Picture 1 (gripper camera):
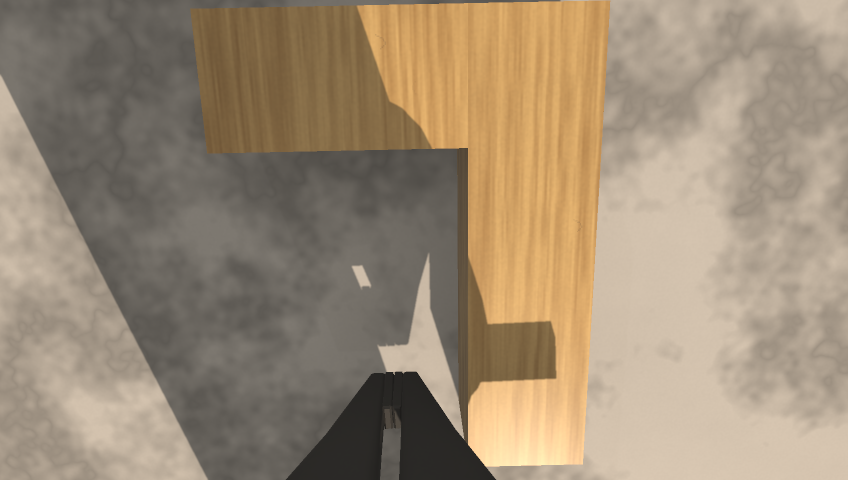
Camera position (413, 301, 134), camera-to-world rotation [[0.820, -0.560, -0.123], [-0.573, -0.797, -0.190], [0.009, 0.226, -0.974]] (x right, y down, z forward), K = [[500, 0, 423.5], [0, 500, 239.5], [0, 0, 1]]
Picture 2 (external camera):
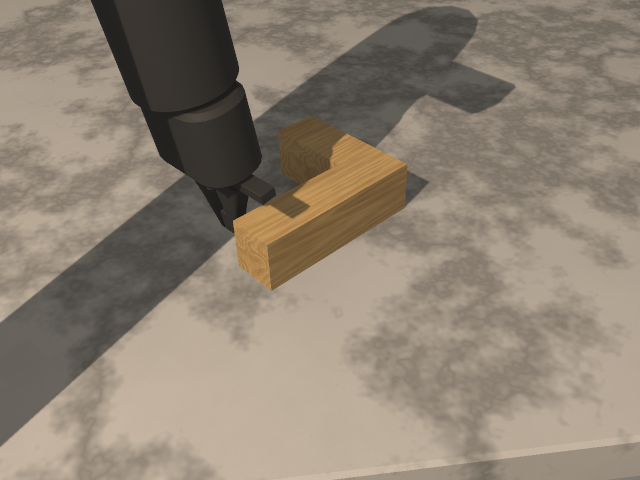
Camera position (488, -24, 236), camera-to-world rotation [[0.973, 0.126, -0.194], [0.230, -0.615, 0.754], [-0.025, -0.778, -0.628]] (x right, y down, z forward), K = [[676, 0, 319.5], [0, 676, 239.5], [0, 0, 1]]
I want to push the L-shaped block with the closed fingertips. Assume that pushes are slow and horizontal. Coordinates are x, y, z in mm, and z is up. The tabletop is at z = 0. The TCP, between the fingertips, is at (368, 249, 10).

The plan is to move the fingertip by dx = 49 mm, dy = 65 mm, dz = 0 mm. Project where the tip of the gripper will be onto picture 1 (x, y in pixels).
(402, 64)

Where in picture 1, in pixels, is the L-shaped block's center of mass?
(461, 191)

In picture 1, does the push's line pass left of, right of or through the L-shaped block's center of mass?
Left of it

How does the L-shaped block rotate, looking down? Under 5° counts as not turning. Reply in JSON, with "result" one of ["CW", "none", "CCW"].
{"result": "CW"}
